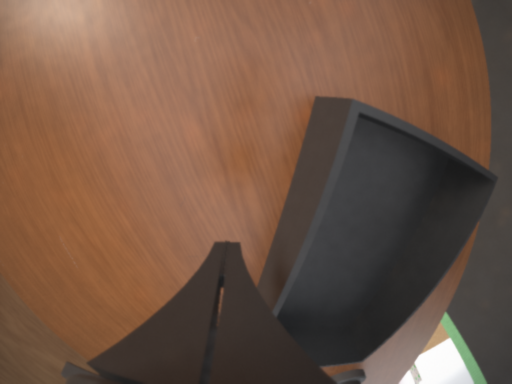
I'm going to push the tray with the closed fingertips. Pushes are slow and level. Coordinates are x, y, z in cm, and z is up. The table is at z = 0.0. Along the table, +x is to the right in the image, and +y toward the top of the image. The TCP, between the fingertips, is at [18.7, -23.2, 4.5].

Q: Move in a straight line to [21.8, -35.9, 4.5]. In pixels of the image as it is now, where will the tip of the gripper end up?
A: [276, 355]

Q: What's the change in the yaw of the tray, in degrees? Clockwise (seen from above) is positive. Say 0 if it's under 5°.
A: -13
